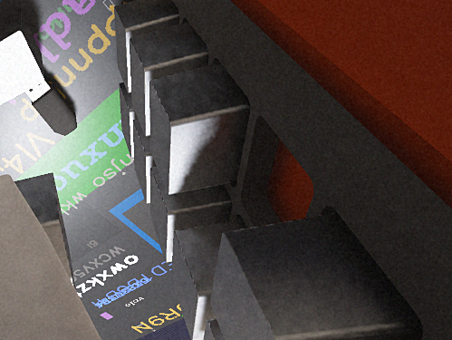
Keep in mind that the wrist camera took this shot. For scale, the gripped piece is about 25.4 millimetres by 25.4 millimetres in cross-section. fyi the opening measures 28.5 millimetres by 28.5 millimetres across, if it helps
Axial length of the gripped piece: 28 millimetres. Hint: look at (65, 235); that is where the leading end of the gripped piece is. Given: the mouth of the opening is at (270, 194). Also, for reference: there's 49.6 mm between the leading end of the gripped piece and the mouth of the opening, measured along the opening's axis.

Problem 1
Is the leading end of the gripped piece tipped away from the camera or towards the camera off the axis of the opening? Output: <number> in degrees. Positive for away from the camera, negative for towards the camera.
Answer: 1.4
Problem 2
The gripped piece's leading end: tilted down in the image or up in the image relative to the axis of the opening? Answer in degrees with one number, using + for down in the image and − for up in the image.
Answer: -1.1
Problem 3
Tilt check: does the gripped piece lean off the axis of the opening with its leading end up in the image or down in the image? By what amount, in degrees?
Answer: 1.1° up
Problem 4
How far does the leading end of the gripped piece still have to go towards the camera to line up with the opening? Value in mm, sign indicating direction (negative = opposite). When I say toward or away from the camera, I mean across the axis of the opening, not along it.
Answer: -4
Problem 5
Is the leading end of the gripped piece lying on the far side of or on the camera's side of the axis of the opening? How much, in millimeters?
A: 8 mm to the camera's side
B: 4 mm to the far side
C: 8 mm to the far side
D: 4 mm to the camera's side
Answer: D
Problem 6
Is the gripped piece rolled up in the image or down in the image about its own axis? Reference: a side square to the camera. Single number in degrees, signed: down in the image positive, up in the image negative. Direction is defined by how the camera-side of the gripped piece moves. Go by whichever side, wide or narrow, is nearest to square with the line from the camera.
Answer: 34.3
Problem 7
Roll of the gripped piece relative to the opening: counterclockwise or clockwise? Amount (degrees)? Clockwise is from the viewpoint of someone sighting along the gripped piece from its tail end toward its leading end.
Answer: 11.2° counterclockwise
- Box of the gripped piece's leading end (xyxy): [52, 170, 78, 304]
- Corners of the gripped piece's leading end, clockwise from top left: (52, 170), (68, 246), (78, 304), (60, 221)
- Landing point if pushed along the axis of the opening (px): (278, 196)
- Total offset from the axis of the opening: 4 mm
